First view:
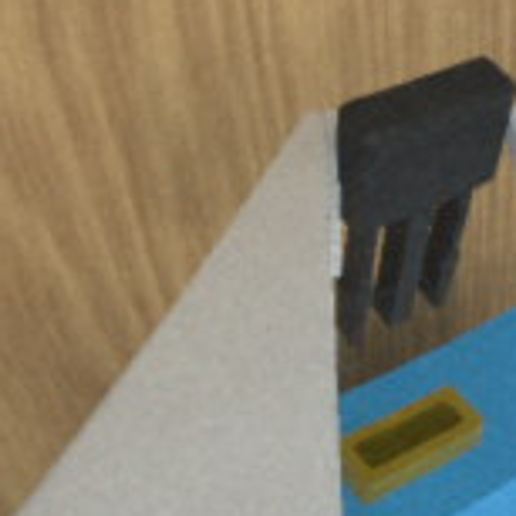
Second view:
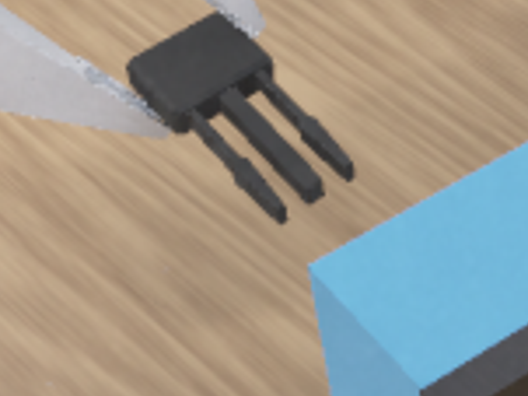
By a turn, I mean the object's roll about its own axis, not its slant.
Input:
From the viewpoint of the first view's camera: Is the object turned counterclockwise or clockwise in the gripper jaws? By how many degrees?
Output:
Counterclockwise, 27.7°
